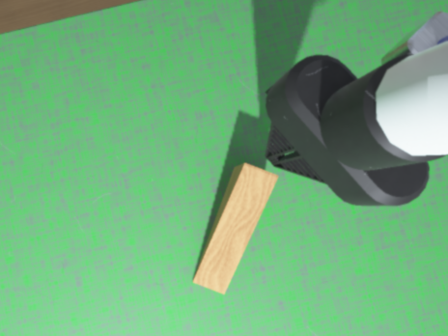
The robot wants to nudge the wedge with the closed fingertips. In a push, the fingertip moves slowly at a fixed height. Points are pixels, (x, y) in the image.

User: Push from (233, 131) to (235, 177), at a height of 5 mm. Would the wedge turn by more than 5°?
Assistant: No.
